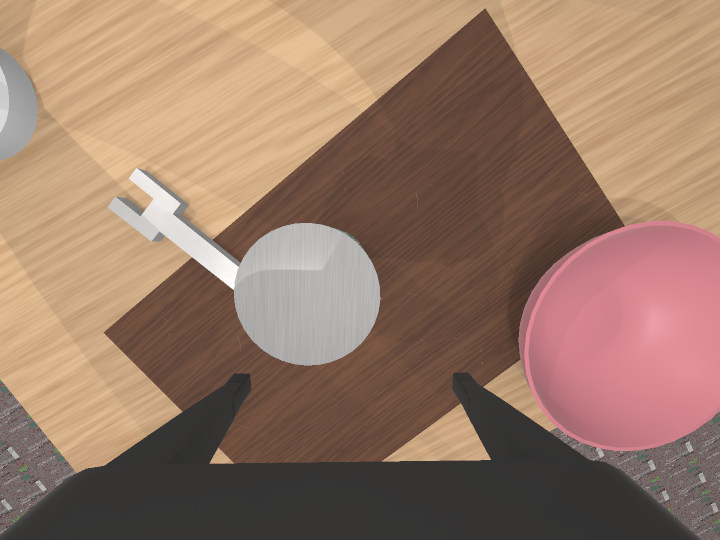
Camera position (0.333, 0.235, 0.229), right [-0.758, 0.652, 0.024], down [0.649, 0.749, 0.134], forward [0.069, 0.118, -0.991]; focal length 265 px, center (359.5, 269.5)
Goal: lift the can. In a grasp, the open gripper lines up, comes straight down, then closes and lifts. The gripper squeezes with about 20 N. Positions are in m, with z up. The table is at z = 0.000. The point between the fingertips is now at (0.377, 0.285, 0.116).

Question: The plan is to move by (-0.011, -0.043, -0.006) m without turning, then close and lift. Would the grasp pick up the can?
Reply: Yes.

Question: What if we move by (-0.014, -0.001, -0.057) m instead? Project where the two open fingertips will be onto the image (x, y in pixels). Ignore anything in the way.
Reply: (298, 320) and (435, 320)

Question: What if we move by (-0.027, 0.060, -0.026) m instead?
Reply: (378, 401) and (536, 400)

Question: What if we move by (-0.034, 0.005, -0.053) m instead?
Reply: (326, 309) and (466, 309)

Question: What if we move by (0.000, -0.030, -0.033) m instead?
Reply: (237, 312) and (398, 312)
